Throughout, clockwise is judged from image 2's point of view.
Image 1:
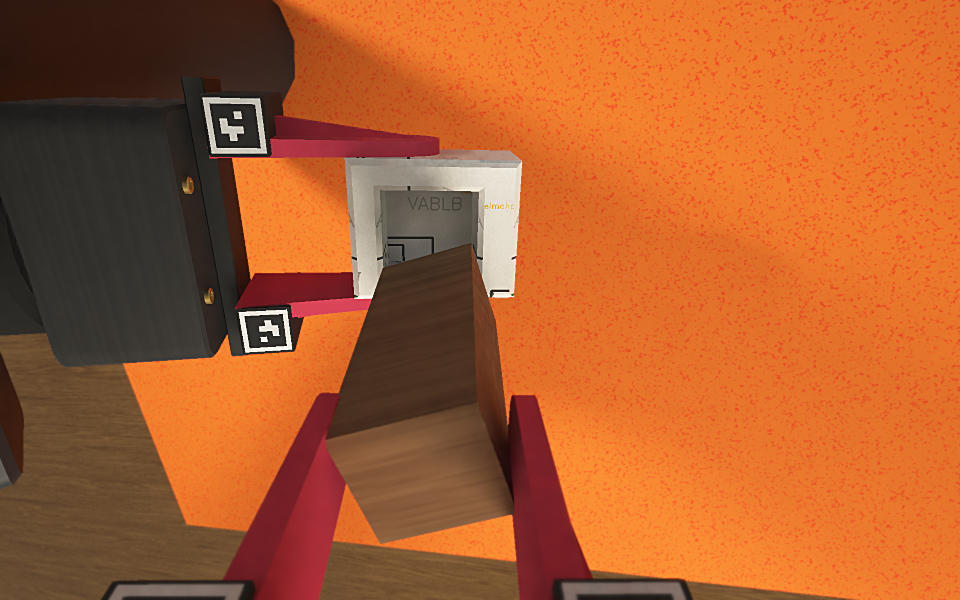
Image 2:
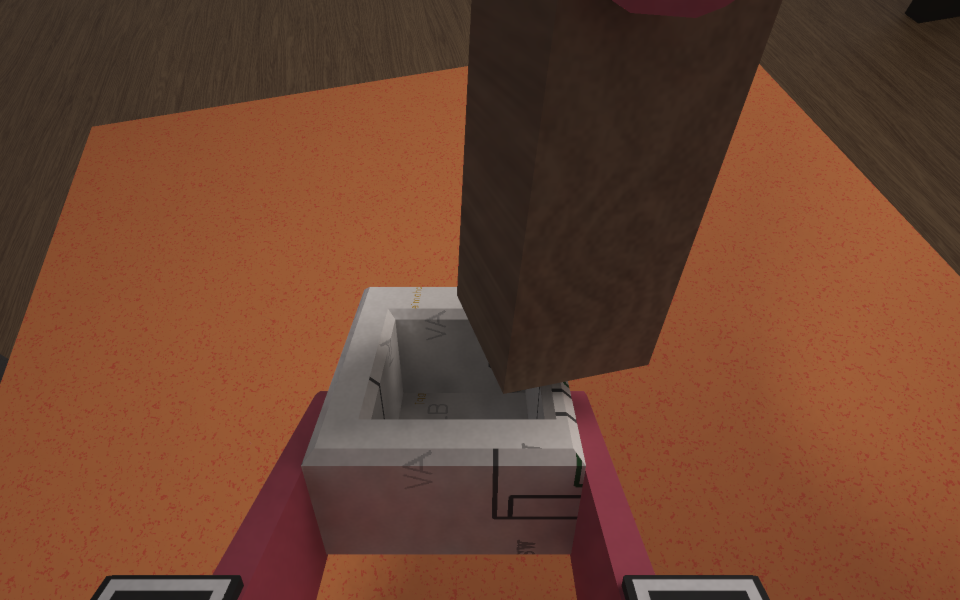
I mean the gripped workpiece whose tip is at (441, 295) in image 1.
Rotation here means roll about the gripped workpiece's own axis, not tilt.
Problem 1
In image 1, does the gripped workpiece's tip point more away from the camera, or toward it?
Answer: Away
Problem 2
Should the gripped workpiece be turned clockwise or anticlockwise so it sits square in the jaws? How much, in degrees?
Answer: 18° clockwise
